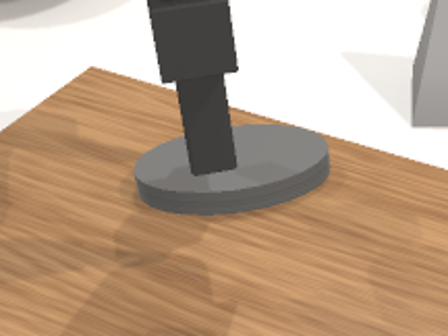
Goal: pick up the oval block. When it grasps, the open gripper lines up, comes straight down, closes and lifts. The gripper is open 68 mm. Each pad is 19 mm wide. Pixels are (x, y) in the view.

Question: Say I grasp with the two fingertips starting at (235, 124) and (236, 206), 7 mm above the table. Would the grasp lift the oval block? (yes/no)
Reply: yes
